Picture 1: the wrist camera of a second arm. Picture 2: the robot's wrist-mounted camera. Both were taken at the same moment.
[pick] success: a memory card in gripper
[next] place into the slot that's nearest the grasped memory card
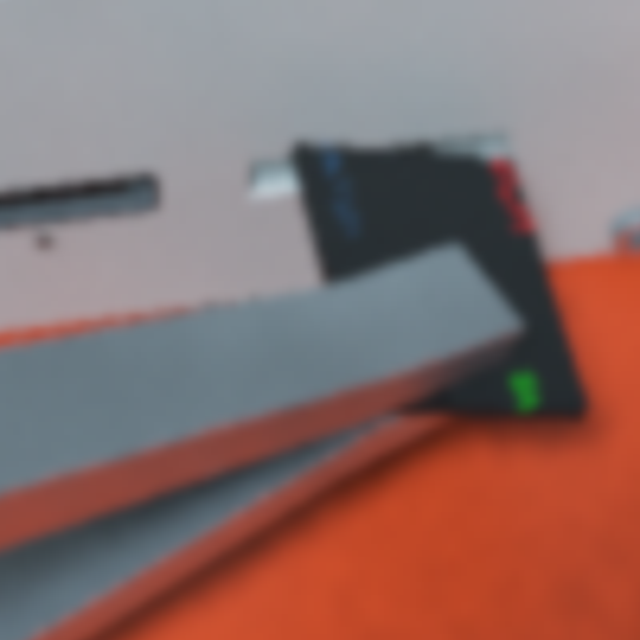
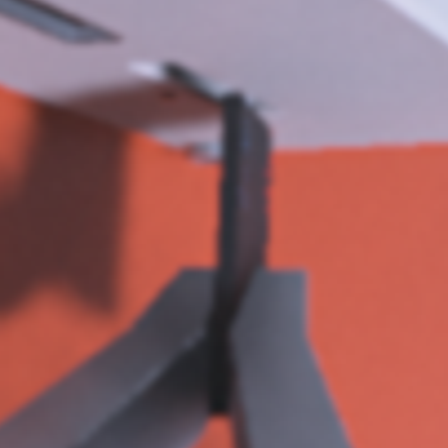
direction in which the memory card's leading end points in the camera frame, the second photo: [0.00, -0.97, 0.24]

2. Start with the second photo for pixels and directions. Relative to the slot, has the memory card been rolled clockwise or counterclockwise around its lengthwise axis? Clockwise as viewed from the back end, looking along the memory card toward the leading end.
clockwise
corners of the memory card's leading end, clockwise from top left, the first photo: (295, 140), (512, 156), (504, 169), (288, 153)
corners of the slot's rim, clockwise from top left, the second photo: (134, 66), (171, 64), (284, 115), (251, 117)
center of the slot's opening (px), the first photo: (381, 163)
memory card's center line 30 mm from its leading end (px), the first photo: (471, 395)
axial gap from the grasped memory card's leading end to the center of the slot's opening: 2 mm
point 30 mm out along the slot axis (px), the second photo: (196, 375)
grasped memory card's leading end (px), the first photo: (402, 155)
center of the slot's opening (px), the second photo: (214, 92)

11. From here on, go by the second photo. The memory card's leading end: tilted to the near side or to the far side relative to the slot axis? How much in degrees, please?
near side, 2°
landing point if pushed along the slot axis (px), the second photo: (251, 93)
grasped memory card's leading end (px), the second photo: (250, 112)
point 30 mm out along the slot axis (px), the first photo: (439, 403)
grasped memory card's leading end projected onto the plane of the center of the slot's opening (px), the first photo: (398, 139)
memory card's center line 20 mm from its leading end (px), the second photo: (242, 298)
